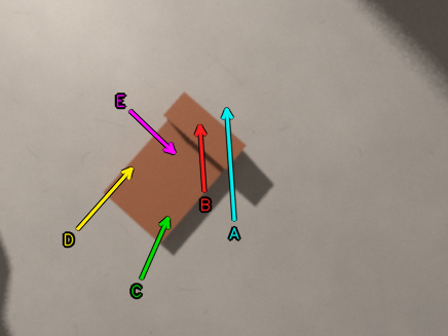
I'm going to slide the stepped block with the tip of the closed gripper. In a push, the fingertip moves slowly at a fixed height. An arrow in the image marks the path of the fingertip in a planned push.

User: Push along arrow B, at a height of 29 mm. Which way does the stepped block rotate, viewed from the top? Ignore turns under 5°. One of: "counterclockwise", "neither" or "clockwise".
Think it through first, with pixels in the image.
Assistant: The push goes from (204, 190) to (199, 126).
In the image, it goes mostly up.
The center of mass is at (182, 160).
The push's line passes right of the center of mass.
Pushing up, right of the center of mass, turns it counterclockwise.
Answer: counterclockwise
